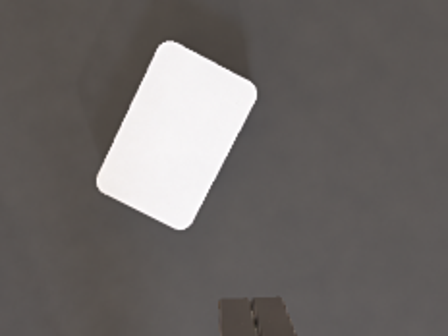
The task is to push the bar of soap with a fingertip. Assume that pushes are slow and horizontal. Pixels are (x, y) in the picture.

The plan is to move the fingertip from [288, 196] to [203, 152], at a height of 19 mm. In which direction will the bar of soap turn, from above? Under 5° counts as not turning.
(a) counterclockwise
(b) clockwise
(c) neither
c
